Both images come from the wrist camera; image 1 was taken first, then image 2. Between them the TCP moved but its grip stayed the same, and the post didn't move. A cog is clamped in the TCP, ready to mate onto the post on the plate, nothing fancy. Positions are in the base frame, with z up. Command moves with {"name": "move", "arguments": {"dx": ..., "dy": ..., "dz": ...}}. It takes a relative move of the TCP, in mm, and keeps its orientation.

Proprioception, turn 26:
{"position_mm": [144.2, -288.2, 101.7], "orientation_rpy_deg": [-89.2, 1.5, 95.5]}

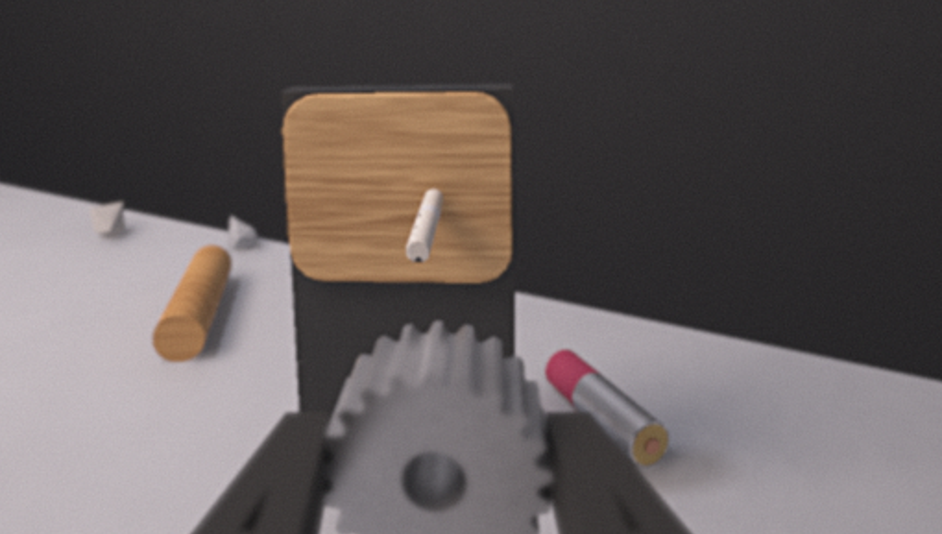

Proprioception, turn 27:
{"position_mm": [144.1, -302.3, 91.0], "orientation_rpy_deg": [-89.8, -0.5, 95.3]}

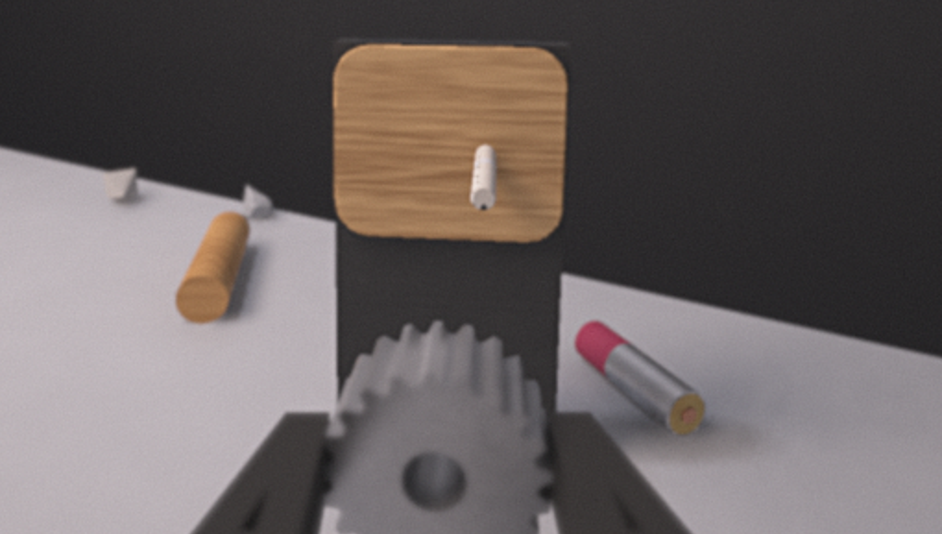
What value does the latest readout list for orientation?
[-89.8, -0.5, 95.3]

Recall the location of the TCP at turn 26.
[144.2, -288.2, 101.7]

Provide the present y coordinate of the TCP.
-302.3 mm
